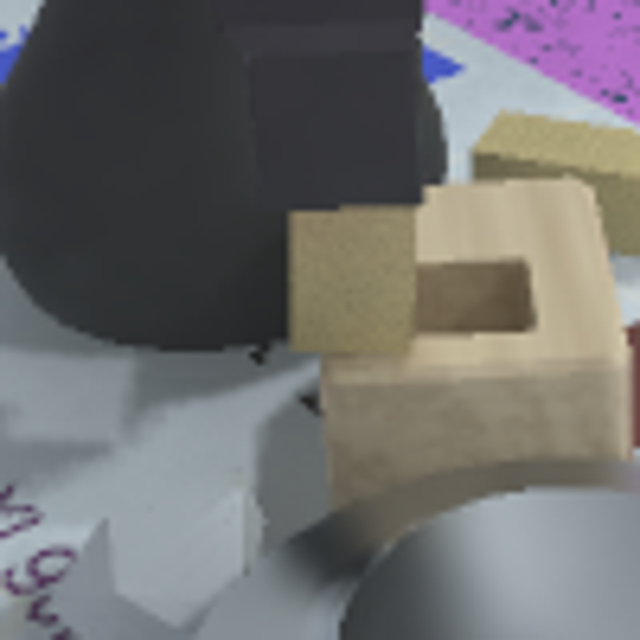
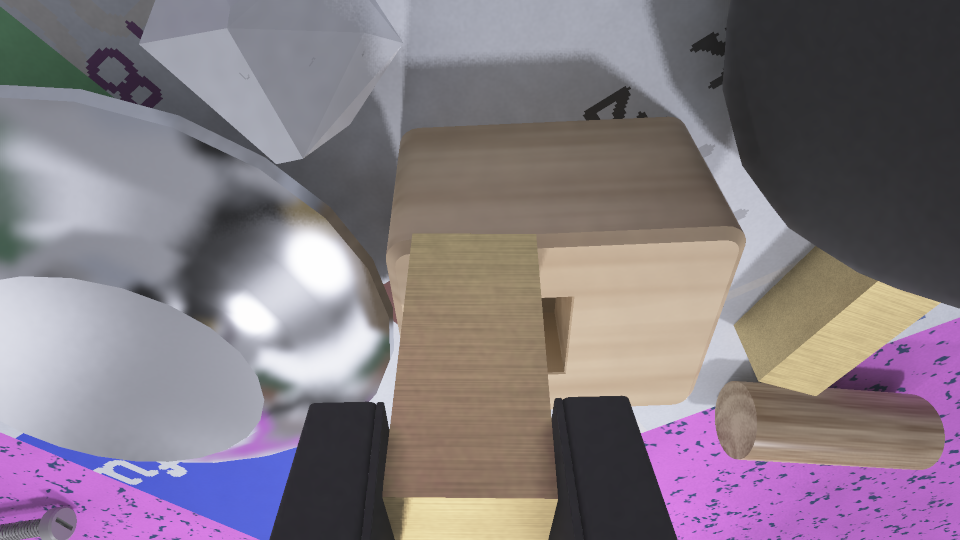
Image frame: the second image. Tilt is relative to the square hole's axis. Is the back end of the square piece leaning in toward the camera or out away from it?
away
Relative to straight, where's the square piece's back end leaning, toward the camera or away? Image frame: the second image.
It's leaning away from the camera.
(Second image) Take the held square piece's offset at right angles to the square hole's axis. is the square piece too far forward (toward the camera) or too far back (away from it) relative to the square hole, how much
too far forward, 16.6 mm
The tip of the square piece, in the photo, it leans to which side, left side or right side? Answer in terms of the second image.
right
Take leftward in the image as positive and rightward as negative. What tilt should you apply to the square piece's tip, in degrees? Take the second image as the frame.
2°
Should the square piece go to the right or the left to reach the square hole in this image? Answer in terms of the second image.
The right
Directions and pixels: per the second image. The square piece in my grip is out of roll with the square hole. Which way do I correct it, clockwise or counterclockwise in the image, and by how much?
Counterclockwise, by 2°.
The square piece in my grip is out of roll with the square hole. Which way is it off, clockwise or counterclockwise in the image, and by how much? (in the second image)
Clockwise, by 2°.
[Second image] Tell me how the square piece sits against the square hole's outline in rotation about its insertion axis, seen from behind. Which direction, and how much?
Clockwise, 2 degrees
